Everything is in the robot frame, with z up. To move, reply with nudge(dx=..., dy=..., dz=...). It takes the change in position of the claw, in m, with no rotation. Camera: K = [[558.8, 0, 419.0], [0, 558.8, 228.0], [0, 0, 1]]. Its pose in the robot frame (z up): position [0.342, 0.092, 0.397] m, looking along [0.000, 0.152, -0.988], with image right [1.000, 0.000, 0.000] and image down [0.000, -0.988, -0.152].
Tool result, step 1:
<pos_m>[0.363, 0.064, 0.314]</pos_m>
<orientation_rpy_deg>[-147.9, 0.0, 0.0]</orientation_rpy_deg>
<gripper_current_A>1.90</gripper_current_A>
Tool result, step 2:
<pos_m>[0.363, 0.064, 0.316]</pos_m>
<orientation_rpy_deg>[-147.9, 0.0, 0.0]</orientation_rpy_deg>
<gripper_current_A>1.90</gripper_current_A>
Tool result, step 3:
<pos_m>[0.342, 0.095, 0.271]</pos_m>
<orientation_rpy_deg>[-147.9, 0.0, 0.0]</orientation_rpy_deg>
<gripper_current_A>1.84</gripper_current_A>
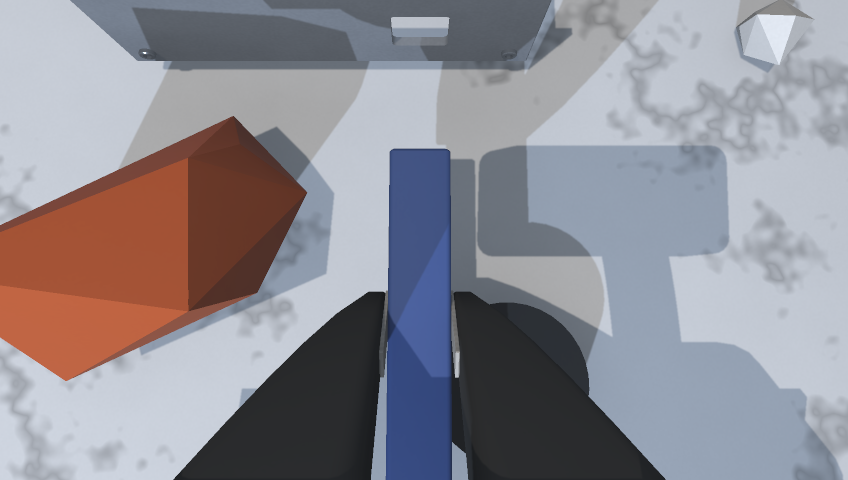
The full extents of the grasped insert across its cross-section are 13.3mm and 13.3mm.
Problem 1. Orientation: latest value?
[-147.9, 0.0, 0.0]
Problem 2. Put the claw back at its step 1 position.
nudge(dx=0.021, dy=-0.031, dz=0.043)
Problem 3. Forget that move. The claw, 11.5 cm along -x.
nudge(dx=-0.115, dy=0.000, dz=0.000)
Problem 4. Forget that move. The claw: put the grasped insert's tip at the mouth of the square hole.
nudge(dx=0.000, dy=0.030, dz=0.000)
